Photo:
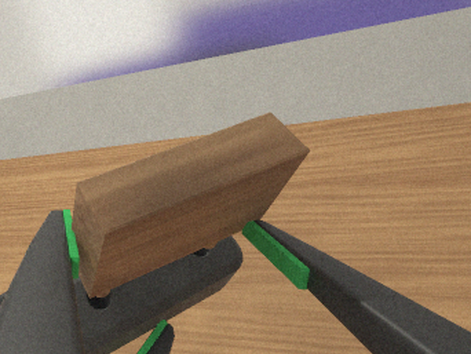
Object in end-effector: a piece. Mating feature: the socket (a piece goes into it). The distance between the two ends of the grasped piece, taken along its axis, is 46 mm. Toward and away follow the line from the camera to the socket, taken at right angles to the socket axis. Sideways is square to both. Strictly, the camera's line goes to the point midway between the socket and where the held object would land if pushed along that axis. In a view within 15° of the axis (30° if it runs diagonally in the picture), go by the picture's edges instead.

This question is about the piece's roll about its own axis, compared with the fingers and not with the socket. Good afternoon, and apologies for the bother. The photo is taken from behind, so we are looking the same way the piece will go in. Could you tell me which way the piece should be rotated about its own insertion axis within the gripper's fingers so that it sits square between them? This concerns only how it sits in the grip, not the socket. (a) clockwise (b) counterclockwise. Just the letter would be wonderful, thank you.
a

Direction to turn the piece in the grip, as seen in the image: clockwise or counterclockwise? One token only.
clockwise

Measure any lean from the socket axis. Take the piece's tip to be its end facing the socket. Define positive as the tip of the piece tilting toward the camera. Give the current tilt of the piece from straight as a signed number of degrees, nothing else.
-2

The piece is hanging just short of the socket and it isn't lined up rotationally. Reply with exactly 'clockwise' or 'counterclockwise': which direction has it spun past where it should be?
clockwise

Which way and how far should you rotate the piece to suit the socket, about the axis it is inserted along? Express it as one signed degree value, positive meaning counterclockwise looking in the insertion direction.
+3°
